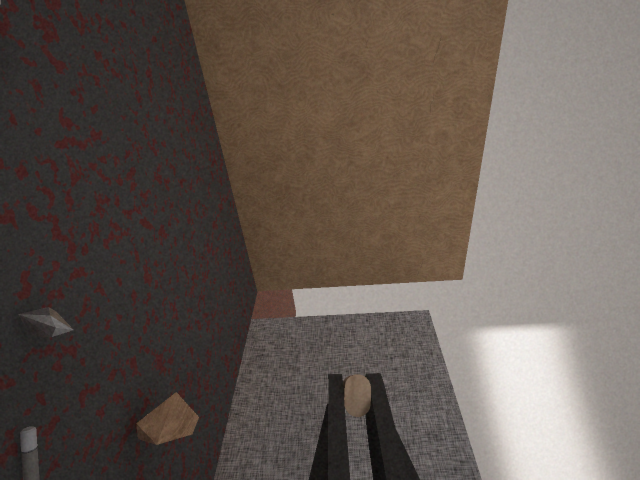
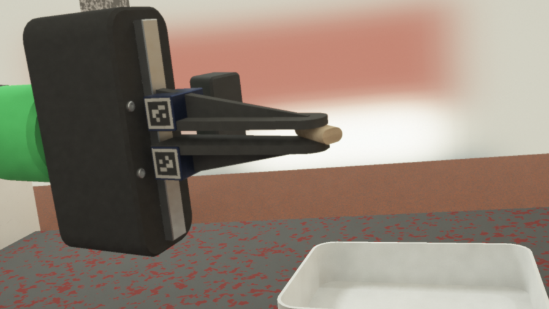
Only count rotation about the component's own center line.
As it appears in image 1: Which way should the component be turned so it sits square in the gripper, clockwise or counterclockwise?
Counterclockwise
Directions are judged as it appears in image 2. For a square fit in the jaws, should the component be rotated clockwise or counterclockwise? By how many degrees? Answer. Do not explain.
Clockwise, 5°
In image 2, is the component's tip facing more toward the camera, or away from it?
Toward
